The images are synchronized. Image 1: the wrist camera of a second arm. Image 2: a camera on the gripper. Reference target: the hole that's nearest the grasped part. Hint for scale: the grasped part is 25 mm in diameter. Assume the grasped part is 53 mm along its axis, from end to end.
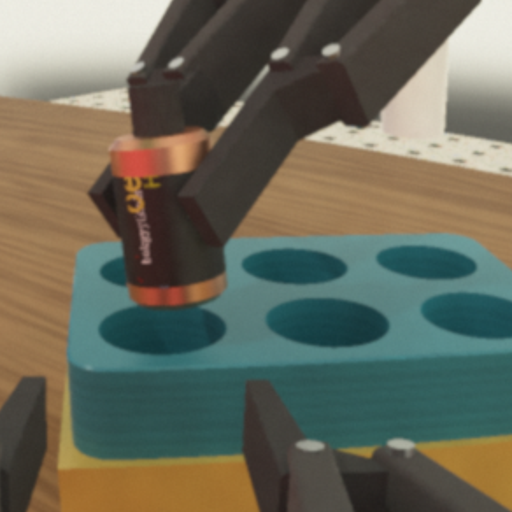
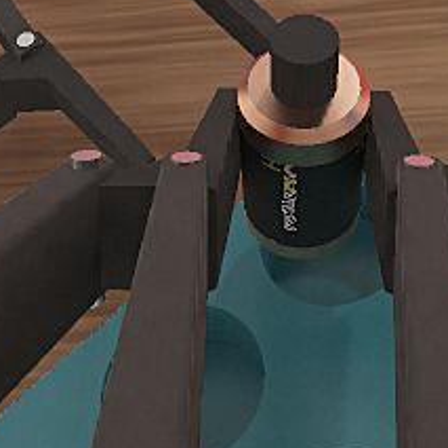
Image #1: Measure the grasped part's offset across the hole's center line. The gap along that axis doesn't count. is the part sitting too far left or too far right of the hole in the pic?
too far right
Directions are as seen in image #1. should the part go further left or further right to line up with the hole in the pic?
further left
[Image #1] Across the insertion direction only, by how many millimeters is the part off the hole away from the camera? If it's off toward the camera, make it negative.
-3.8 mm
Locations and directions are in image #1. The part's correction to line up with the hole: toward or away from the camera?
Away
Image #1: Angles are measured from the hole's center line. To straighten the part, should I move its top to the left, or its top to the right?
Top to the right
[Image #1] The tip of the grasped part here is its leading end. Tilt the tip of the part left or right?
Left
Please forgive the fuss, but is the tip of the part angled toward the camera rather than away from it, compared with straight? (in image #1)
Yes
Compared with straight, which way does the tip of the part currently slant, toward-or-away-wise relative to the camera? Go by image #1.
Toward the camera
